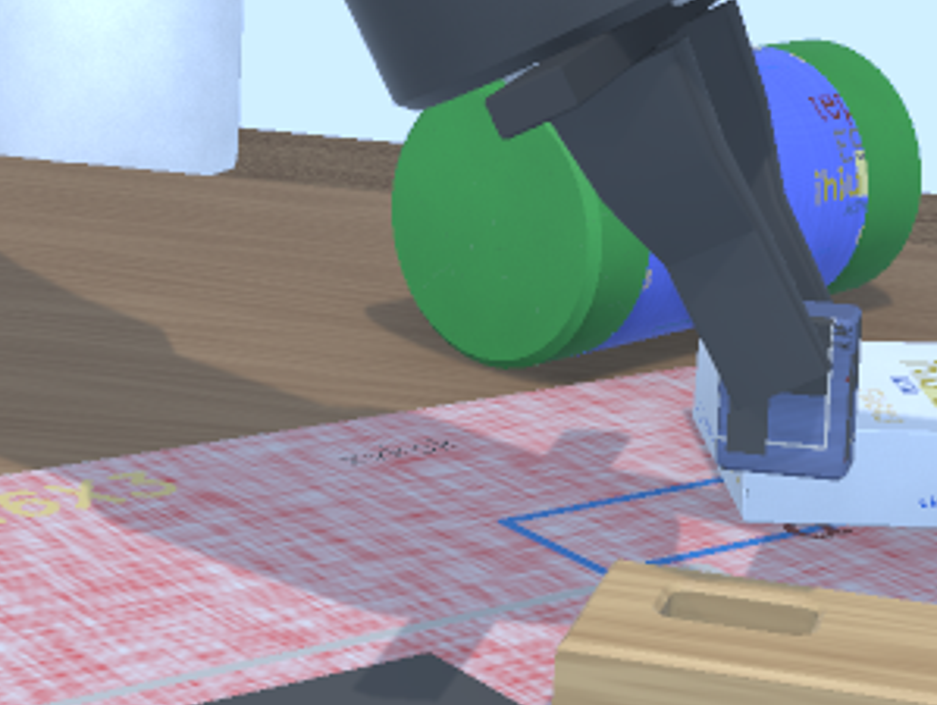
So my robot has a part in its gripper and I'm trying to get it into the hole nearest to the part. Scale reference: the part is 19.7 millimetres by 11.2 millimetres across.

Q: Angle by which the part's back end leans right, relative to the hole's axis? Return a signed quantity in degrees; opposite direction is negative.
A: -2
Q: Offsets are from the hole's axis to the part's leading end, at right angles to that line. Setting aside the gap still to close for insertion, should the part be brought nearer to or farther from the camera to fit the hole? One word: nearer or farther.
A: nearer
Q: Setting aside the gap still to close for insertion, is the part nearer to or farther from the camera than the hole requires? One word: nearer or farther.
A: farther
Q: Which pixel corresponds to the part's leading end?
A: (784, 466)
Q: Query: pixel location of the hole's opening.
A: (739, 607)
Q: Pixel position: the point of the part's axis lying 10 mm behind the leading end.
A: (788, 402)
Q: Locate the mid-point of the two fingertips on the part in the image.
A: (793, 373)
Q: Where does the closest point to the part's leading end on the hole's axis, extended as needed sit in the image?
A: (751, 480)
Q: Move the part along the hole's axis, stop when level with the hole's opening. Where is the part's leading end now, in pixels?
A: (773, 592)
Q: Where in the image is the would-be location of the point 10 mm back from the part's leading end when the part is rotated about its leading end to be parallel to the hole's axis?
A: (790, 403)
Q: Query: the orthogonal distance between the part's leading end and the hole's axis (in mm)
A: 9.2 mm
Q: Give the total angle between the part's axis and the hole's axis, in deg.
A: 3 degrees
